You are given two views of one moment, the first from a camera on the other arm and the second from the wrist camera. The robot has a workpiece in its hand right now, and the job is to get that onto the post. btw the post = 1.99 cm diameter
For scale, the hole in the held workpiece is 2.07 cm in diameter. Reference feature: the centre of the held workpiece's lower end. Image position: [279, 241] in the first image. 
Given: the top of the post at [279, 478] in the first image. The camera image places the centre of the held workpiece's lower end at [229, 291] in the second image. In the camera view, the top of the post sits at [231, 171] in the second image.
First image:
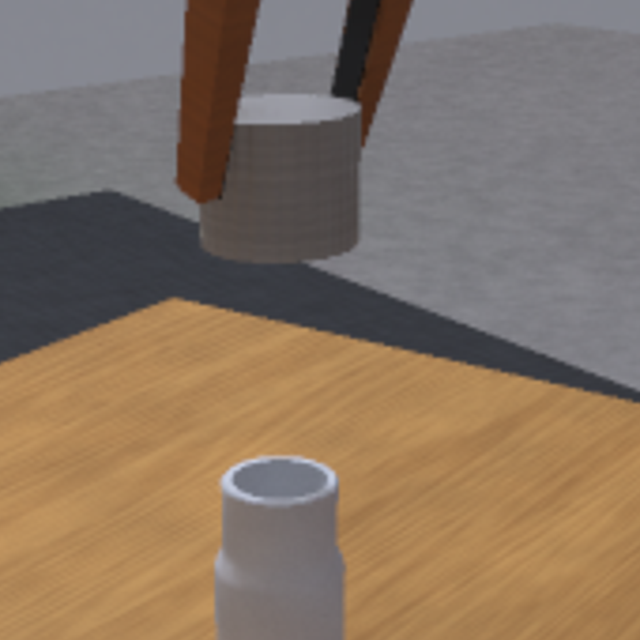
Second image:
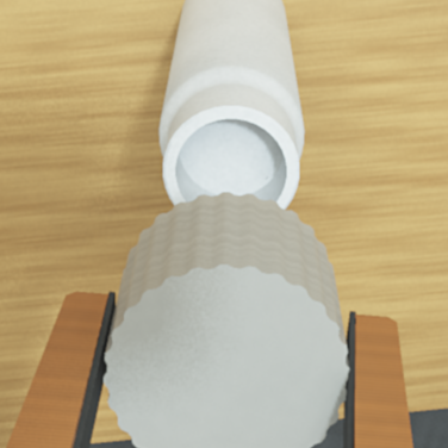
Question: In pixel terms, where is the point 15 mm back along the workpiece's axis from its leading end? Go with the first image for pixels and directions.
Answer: [278, 142]
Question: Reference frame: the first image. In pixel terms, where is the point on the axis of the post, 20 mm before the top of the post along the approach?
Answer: [279, 366]
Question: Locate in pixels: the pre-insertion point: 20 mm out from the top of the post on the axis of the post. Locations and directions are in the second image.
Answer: [230, 223]
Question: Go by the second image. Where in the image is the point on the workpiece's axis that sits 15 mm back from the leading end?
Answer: [227, 353]
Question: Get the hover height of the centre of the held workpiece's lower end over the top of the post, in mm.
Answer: 40 mm
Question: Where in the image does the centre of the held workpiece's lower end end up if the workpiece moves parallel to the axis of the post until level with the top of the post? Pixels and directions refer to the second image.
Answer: [231, 172]
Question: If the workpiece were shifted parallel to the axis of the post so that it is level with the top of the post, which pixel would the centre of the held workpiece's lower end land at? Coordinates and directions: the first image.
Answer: [279, 479]
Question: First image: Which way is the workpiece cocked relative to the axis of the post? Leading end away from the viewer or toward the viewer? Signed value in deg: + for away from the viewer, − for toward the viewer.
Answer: 0
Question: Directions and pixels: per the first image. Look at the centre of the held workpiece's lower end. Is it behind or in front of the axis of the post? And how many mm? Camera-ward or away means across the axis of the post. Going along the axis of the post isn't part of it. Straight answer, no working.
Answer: 0 mm
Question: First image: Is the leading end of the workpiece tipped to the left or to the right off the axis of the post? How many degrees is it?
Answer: 0 deg
